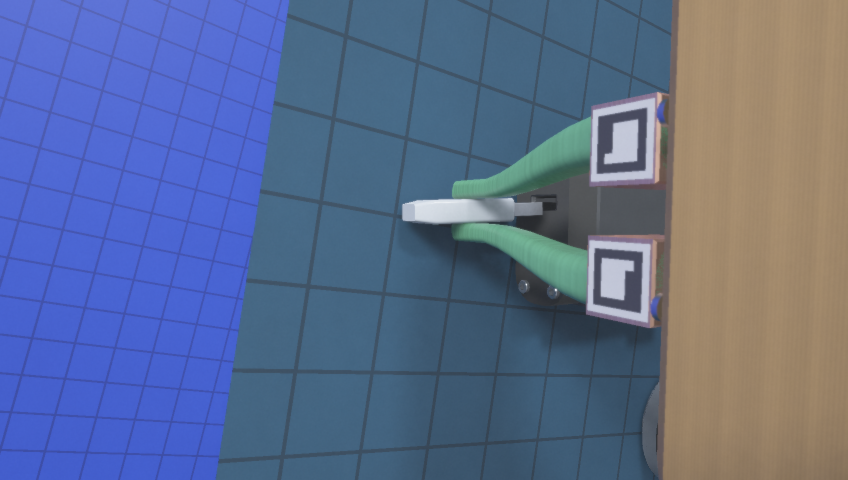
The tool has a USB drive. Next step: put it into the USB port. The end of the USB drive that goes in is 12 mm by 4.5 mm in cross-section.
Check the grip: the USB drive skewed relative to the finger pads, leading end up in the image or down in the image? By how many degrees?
up, 2 degrees

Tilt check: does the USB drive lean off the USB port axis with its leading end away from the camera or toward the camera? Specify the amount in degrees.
toward, 8 degrees

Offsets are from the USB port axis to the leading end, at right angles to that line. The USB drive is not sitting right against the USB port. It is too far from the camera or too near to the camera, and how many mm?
Too far from the camera, by 3 mm.

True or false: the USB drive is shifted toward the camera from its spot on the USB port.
False

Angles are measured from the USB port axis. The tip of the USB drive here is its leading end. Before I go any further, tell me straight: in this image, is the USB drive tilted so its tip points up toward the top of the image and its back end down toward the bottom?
Yes
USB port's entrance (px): (543, 202)
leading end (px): (532, 208)
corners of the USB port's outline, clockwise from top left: (531, 196), (556, 195), (556, 209), (531, 209)
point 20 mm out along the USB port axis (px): (497, 201)
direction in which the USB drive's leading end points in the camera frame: [0.92, -0.05, 0.39]
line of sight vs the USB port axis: 47 degrees
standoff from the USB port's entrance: 0.002 m
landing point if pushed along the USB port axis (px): (537, 208)
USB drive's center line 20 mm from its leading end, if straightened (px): (486, 207)
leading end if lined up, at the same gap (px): (538, 202)
